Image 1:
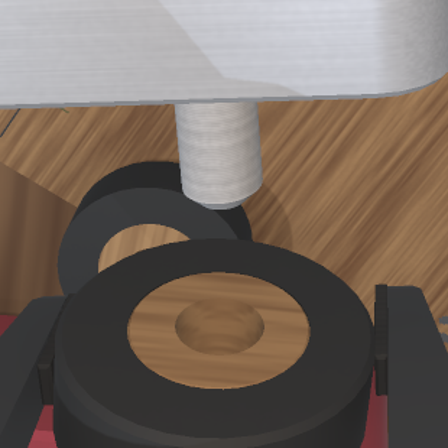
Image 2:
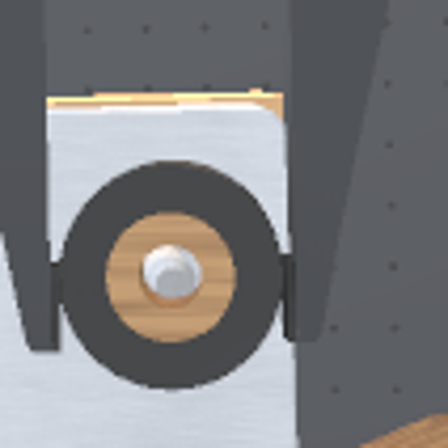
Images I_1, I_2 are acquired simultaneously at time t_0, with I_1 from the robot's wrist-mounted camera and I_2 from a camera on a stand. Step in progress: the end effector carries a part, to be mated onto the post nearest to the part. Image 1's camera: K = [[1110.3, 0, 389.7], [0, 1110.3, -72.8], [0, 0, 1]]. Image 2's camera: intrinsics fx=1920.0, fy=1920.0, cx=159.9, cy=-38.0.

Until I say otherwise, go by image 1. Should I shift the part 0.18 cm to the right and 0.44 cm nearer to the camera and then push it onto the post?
No. That move goes the wrong way. Swing the part's rear end 8° to the right and 2° nearer to the camera, pivoting on its leading end. Shift the part 0.18 cm to the right and 0.44 cm further from the camera. Then slide it straight on.
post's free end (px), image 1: [223, 197]
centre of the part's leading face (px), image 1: [219, 325]
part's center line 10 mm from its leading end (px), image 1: [214, 392]
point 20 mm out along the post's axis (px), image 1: [234, 334]
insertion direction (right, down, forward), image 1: [-0.03, -0.96, -0.29]
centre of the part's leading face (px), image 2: [173, 268]
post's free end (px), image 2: [171, 283]
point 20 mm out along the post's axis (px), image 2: [181, 297]
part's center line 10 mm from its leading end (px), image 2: [170, 276]
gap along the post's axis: 1.52 cm
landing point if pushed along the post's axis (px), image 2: [165, 258]
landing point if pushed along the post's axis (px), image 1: [210, 217]
